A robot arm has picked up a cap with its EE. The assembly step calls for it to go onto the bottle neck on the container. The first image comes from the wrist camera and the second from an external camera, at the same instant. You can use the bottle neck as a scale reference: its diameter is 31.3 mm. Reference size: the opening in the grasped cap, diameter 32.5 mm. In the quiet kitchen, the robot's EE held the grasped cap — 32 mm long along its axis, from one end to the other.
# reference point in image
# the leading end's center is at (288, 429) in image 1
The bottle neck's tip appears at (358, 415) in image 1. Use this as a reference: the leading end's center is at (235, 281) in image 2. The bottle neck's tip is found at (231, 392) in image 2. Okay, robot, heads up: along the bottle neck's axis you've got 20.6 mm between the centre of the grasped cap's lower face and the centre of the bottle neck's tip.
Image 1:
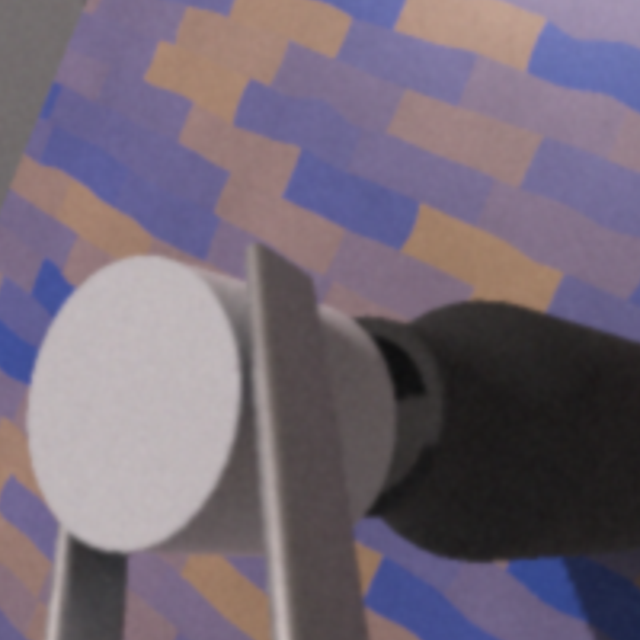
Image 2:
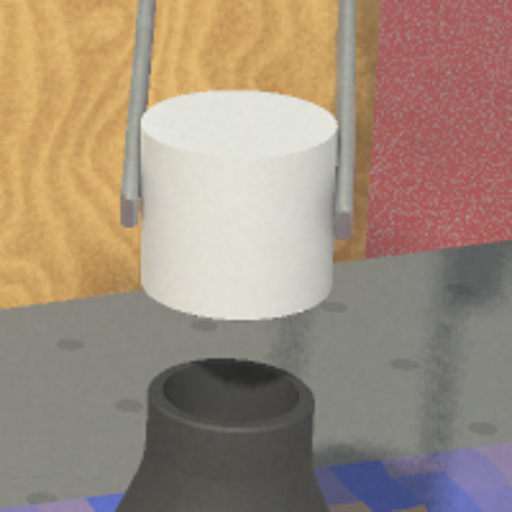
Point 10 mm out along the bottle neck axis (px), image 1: (318, 410)
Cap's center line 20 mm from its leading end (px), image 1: (191, 413)
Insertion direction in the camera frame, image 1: [0.68, 0.22, 0.70]
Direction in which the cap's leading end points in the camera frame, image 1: [0.67, 0.25, 0.70]
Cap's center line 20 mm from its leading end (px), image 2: (237, 182)
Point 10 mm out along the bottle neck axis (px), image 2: (233, 343)
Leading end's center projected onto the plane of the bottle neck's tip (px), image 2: (231, 381)
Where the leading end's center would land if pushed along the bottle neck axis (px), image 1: (372, 438)
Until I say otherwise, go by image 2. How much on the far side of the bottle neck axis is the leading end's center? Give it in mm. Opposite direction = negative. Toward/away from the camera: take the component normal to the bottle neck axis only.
+4.6
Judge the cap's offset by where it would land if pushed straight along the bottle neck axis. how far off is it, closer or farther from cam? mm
farther, 4.6 mm
